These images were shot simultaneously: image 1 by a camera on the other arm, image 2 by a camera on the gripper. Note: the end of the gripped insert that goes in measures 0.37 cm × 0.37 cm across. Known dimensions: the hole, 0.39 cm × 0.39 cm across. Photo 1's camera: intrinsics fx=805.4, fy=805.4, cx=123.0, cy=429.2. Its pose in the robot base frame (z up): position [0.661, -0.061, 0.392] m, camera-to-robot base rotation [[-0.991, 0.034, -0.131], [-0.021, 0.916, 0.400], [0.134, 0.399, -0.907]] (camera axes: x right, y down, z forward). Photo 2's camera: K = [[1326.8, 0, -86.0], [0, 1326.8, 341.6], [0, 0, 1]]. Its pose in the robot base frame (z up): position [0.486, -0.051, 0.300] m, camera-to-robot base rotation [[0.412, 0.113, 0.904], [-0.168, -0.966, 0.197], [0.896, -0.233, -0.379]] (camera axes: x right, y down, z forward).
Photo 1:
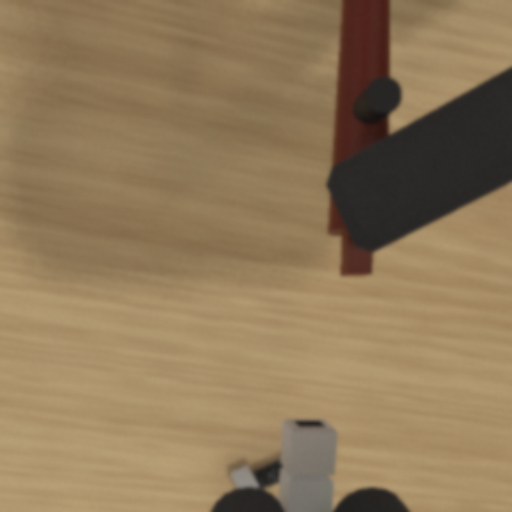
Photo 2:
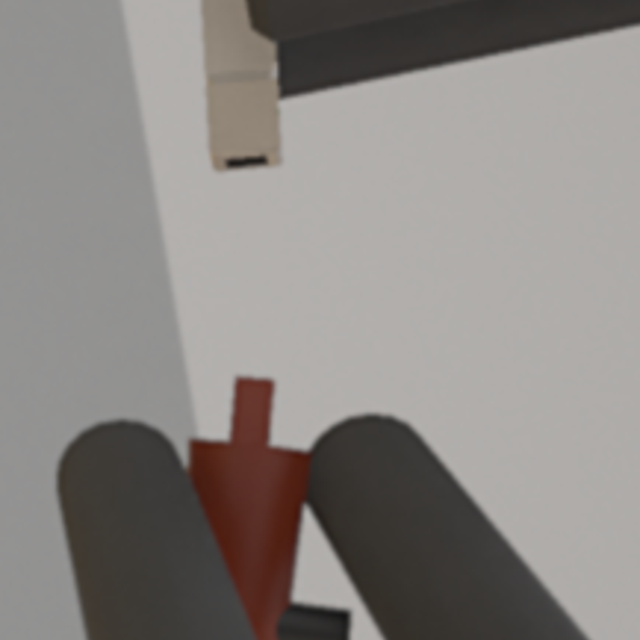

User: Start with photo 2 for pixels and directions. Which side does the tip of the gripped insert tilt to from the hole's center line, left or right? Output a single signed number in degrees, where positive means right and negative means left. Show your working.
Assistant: Tip at [255, 378]
10 mm back along its center line: [245, 485]
If it were straight, that would be at [261, 486]
The difference has a component of 16.1 px left
At about 11.16 px/mm, that's 16.1 / 11.16 = 1.4 mm
Its back end leans asin(1.4 / 10) = 8° that way, so its tip points right
Answer: +8

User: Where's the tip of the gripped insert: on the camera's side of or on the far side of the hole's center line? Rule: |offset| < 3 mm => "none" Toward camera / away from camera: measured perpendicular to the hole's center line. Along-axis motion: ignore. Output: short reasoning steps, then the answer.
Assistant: Photo 2: tip at [255, 378], hole at [246, 162]
Photo 1: tip at [356, 275], hole at [309, 423]
Let g be the gap along the axis, d the offset away from photo 2's camera, and s the offset to the right in photo 2
s ≈ -0.4 mm
In photo 2 it looks 20.1 mm out along the axis: 0.97 g + 0.25 d = 20.1
In photo 1 it looks 5.3 mm across the axis (right is positive): -0.98 d + 0.2 s = 5.3
Solving: g = 22.1 mm, d = -5.5 mm
Answer: Camera's side

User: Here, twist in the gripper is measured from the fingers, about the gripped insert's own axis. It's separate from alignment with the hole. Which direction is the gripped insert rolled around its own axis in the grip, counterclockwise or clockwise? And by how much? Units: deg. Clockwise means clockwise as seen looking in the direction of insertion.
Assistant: 15° counterclockwise

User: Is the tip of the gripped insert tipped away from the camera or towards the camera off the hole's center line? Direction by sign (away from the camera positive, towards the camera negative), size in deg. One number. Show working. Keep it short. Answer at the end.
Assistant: If it were straight, the gripped insert would be seen about 84° from end-on
It's seen about 84° from end-on
Its back end leans 84 - 84 = 0°
Answer: 0
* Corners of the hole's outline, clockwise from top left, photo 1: [293, 420], [319, 420], [325, 426], [299, 426]
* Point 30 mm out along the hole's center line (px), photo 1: [321, 219]
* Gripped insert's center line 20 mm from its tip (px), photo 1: [361, 133]
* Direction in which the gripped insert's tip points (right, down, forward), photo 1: [0.00, 0.99, 0.11]
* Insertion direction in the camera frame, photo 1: [0.00, 0.97, 0.25]
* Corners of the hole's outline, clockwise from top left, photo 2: [225, 159], [266, 155], [267, 165], [227, 168]
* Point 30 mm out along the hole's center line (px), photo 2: [264, 464]
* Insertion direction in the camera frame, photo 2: [-0.02, -0.99, 0.13]
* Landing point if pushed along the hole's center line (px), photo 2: [241, 147]
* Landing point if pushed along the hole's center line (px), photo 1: [345, 423]
